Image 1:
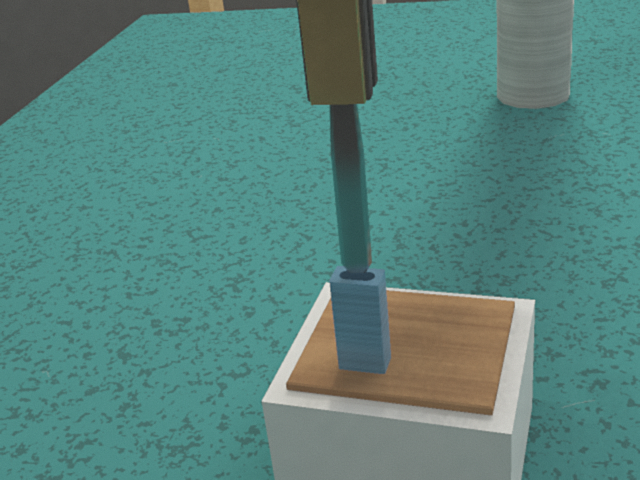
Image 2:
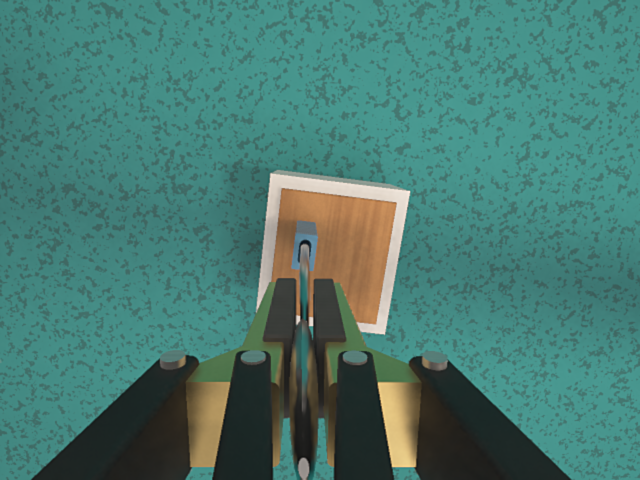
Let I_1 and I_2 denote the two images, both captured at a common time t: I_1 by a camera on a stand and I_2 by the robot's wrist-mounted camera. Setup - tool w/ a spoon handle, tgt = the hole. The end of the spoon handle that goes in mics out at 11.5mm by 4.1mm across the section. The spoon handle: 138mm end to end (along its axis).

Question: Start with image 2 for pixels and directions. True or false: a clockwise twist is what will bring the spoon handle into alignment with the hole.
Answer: True

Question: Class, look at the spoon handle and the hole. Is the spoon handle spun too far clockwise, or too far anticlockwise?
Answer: anticlockwise
